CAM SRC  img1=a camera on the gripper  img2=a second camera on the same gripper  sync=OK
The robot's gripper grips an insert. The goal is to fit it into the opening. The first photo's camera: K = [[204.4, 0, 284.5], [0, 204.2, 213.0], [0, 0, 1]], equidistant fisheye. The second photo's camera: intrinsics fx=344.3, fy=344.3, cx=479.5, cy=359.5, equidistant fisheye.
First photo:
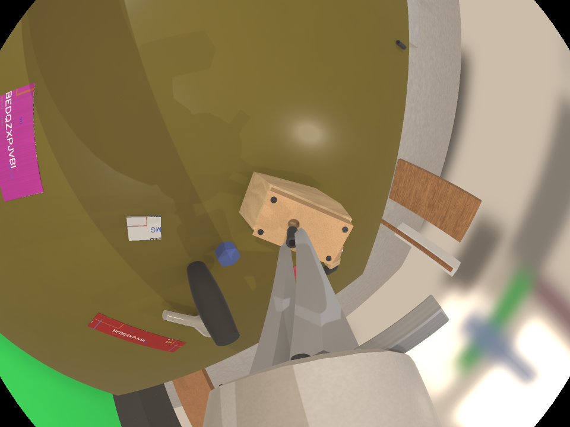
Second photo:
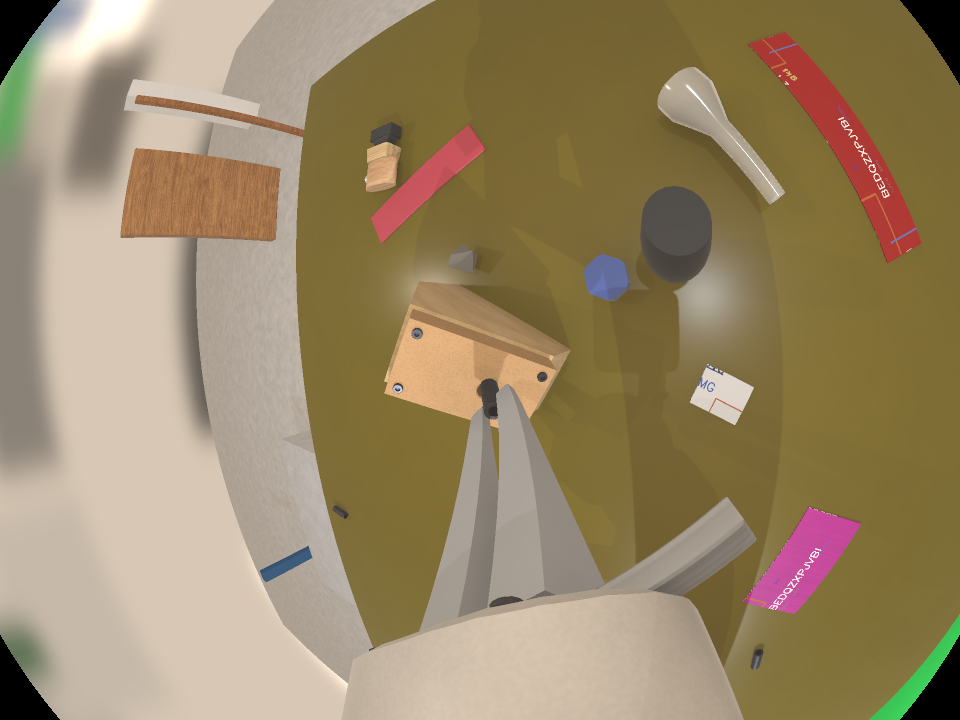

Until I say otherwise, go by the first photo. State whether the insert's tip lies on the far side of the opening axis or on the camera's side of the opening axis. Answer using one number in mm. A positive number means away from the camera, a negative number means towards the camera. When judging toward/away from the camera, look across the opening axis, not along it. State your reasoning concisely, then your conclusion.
The first photo: tip at (292, 231), opening at (293, 224)
The second photo: tip at (488, 386), opening at (486, 391)
Let g be the gap along the axis, d the offset away from the first photo's camera, and s the offset to the right in the first photo
s ≈ -0.8 mm
In the first photo it looks 5.1 mm out along the axis: 0.37 g + 0.93 d + 0.01 s = 5.1
In the second photo it looks -1.9 mm out along the axis: 0.52 g - 0.84 d - 0.16 s = -1.9
Solving: g = 3.0 mm, d = 4.3 mm
=> 4.3

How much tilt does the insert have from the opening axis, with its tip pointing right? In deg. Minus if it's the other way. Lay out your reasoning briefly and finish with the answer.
Tip at (292, 231)
20 mm back along its center line: (292, 242)
If it were straight, that would be at (292, 242)
The difference has a component of 0.0 px right
At about 1.41 px/mm, that's 0.0 / 1.41 = 0.0 mm
Its rear end leans asin(0.0 / 20) = 0° that way
=> 0
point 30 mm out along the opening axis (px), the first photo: (293, 241)
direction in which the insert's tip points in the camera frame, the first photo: [0.05, -0.32, 0.95]
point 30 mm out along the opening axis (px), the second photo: (493, 427)
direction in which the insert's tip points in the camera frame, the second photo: [-0.08, -0.43, 0.90]
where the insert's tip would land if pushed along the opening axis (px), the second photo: (488, 383)
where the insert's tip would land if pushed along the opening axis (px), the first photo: (292, 229)
